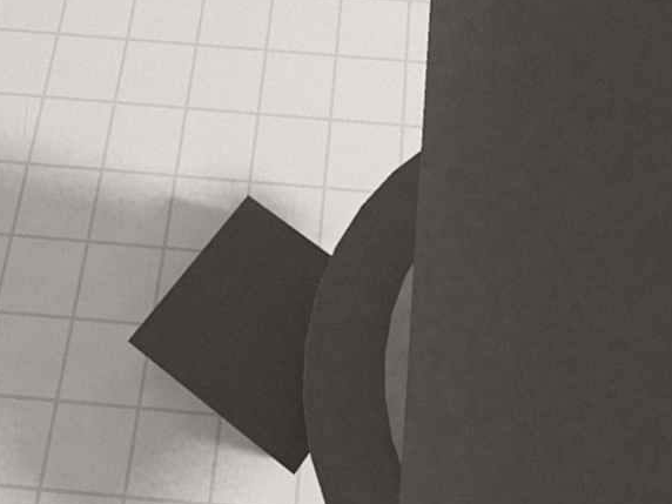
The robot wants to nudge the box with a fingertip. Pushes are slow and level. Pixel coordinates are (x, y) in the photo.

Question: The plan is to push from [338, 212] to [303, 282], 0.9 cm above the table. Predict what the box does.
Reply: It slides along with almost no turn.
